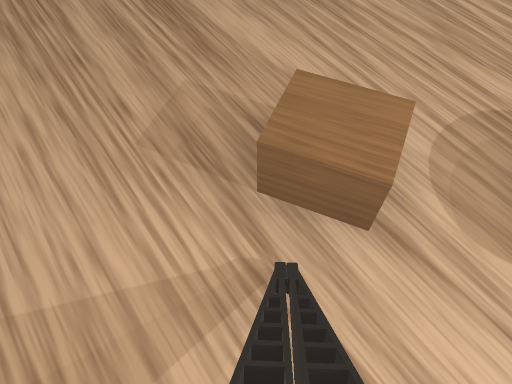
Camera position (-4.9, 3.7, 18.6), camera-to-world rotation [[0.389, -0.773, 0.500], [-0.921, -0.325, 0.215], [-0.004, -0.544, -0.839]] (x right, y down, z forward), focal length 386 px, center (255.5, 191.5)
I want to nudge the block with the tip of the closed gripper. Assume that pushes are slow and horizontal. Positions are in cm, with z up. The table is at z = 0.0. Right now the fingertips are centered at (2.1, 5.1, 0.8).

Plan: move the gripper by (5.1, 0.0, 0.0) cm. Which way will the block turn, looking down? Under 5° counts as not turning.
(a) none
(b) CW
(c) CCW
a

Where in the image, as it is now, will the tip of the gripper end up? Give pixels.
(319, 188)

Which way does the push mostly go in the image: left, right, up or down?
up
